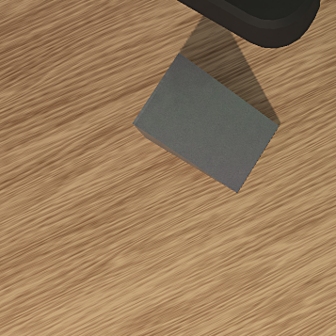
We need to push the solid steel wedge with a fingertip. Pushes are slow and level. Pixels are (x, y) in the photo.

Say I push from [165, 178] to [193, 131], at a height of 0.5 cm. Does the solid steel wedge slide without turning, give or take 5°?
Yes.

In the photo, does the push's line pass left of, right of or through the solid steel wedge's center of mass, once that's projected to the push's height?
Through it

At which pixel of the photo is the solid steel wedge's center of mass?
[196, 119]

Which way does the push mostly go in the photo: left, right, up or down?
up
